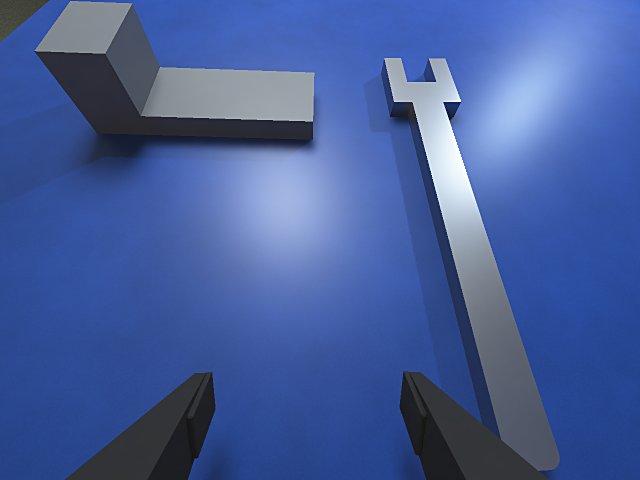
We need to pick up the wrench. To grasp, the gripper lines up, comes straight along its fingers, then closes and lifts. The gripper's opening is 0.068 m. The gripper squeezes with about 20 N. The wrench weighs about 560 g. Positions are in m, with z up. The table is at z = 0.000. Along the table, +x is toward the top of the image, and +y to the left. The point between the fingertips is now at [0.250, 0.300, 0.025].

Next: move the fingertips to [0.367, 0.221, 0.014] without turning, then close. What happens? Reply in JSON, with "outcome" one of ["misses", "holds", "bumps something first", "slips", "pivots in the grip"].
{"outcome": "holds"}

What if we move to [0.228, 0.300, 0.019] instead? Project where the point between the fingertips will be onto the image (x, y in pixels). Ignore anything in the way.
[307, 462]

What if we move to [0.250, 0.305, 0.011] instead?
[295, 391]
